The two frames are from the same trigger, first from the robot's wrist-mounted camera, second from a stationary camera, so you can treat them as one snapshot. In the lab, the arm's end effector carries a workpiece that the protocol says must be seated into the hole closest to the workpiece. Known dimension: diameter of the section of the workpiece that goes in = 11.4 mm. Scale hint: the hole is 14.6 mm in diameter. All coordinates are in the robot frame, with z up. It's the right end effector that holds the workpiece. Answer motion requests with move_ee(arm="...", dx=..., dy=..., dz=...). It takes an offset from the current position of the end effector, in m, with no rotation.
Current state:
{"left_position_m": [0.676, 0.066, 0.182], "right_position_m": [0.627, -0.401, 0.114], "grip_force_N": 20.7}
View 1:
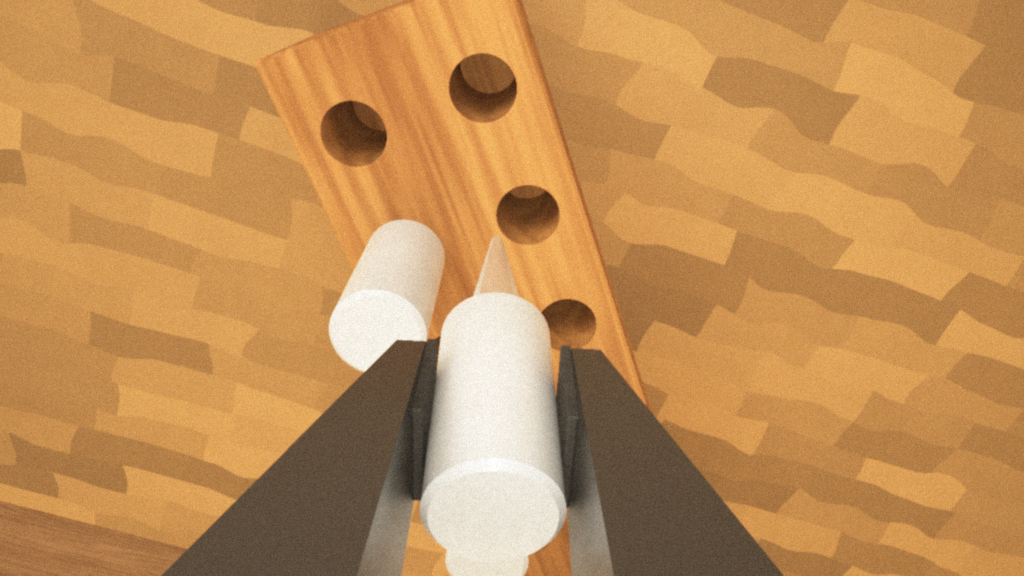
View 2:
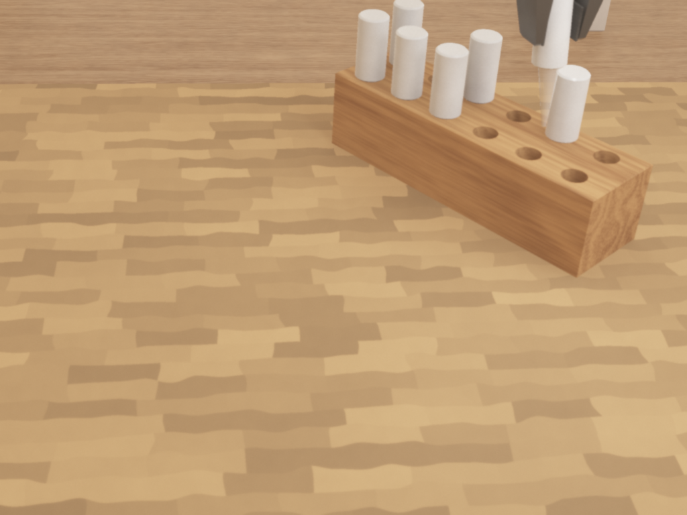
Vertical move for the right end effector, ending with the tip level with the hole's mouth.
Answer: move_ee(arm="right", dx=0.000, dy=0.000, dz=-0.016)
